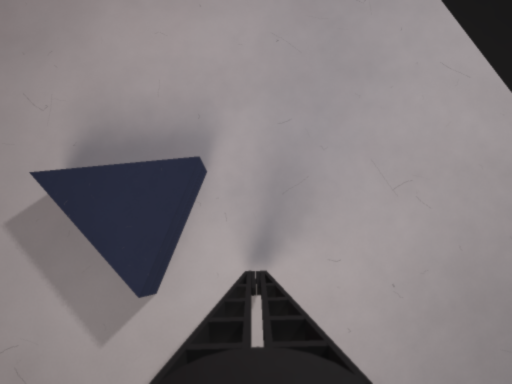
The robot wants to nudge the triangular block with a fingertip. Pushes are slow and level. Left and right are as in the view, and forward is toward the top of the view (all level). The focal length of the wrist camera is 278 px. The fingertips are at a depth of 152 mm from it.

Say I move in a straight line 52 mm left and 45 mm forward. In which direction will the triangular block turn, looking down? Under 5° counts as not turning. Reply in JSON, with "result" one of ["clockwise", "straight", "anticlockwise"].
{"result": "anticlockwise"}

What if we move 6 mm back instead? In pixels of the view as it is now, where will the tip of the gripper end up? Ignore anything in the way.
[255, 286]

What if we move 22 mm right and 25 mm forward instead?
[294, 229]

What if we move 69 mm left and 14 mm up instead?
[118, 275]

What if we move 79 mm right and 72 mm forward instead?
[384, 153]

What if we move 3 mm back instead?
[255, 280]
